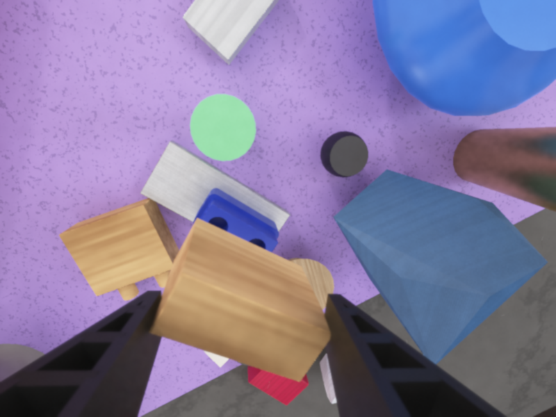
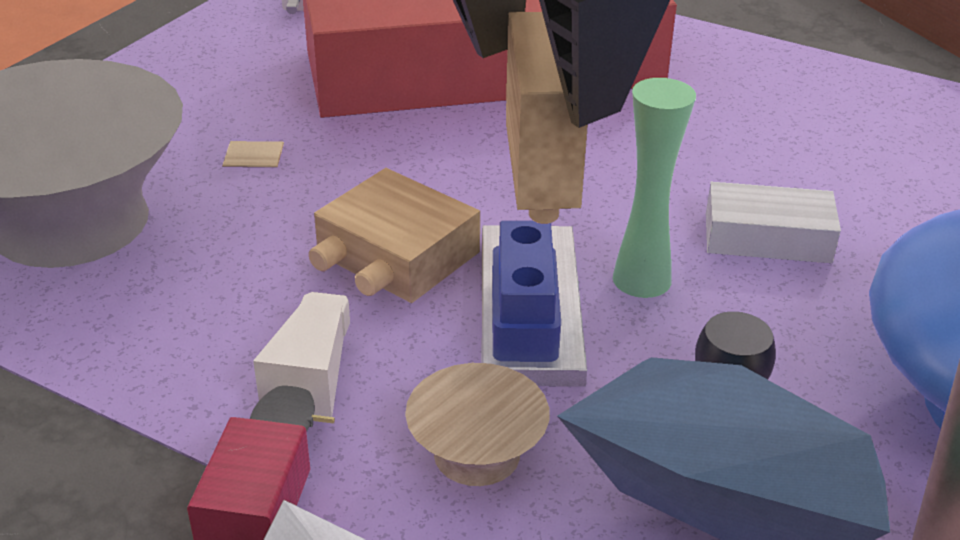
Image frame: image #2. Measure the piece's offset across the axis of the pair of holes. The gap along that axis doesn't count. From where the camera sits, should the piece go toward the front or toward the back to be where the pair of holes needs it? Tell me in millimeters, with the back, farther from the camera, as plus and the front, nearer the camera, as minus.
-1.1 mm
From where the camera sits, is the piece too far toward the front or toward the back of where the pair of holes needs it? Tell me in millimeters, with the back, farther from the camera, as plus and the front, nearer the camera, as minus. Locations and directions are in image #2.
+1.1 mm
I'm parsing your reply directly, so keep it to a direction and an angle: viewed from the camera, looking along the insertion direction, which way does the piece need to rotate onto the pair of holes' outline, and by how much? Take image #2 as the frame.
clockwise 3°
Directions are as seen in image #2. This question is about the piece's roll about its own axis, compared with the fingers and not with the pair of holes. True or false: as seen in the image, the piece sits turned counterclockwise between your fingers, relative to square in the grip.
False
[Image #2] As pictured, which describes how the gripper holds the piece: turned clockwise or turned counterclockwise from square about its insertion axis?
It's held turned clockwise from square.
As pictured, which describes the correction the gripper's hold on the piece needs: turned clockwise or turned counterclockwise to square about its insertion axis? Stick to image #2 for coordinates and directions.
It needs to be turned counterclockwise.
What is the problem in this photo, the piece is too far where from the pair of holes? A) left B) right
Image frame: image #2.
B
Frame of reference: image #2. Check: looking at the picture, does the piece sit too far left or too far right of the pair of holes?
Too far right
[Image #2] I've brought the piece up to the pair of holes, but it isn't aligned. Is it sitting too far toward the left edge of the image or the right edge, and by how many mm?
The right edge, 3.1 mm
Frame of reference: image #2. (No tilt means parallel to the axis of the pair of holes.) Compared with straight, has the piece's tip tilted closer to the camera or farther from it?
Farther from the camera.
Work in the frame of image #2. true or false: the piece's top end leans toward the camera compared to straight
true
